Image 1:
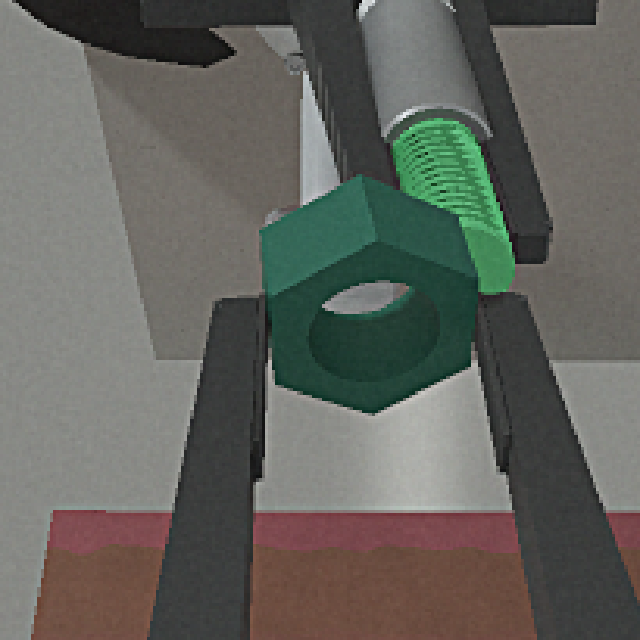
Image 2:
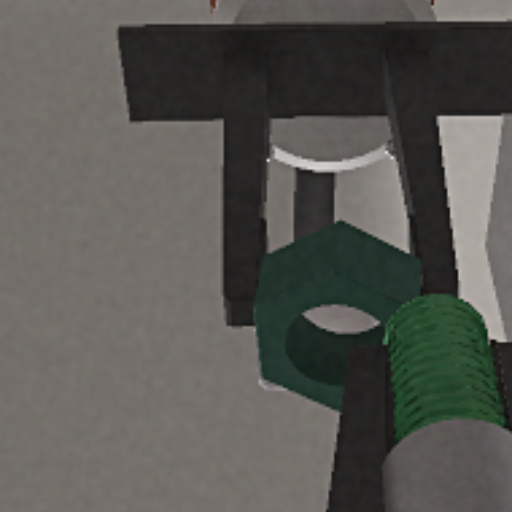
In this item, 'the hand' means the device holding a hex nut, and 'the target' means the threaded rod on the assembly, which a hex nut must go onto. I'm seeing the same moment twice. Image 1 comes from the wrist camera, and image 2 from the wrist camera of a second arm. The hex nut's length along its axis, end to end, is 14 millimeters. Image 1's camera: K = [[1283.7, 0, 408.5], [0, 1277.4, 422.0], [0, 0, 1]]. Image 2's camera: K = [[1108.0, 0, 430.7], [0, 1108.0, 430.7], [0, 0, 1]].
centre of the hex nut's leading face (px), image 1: (358, 265)
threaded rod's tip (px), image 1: (460, 272)
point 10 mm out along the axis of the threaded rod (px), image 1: (469, 311)
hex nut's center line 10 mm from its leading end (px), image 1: (370, 314)
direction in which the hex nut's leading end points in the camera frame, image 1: [-0.17, -0.71, 0.68]
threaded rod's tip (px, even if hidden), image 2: (435, 336)
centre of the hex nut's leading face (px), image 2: (337, 347)
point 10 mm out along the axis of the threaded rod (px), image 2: (430, 303)
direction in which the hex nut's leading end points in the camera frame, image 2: [-0.02, 0.70, -0.71]
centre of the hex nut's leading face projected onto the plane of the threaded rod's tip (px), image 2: (338, 372)
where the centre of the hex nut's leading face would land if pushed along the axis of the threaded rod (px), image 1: (355, 237)
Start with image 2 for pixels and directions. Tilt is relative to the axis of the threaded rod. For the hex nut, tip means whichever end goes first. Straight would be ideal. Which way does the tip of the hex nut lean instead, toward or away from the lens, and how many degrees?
Away from the lens, 8°
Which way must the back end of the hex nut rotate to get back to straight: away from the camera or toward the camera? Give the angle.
Away from the camera, 8°
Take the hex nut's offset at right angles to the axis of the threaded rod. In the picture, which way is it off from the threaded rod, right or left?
left
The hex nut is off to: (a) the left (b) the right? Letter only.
a
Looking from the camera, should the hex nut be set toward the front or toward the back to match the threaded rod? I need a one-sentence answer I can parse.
It should be set toward the front.
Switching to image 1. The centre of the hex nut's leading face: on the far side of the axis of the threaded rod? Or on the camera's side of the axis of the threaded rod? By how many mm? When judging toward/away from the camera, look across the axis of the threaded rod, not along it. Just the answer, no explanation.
camera's side, 8.3 mm
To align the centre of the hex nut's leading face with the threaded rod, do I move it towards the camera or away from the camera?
away
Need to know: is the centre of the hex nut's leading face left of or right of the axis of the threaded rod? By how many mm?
left, 13.6 mm
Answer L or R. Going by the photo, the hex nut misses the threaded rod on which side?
L
